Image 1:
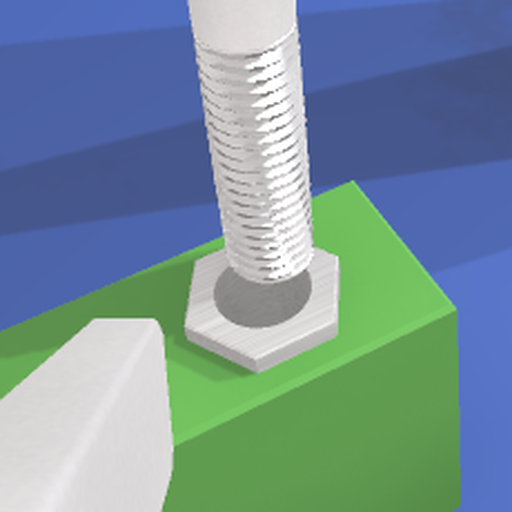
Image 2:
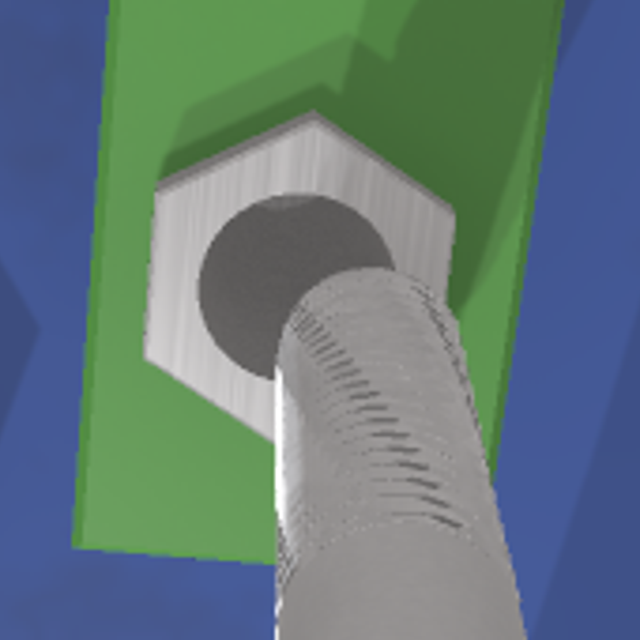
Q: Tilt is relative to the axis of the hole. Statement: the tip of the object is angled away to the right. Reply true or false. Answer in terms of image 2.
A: true
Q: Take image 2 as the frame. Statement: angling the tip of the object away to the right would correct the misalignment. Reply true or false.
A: false
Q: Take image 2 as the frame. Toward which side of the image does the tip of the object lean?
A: Right
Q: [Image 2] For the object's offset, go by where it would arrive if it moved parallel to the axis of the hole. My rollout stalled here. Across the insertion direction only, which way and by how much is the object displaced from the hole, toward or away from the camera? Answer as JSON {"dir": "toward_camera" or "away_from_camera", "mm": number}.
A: {"dir": "away_from_camera", "mm": 6.4}
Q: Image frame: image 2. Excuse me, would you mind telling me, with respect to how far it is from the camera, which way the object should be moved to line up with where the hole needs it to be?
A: Nearer the camera
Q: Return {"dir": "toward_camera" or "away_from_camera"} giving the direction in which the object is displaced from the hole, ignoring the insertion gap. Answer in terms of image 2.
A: {"dir": "away_from_camera"}
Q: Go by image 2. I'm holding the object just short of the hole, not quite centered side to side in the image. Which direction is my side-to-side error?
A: Rightward.
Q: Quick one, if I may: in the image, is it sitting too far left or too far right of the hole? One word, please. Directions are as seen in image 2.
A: right
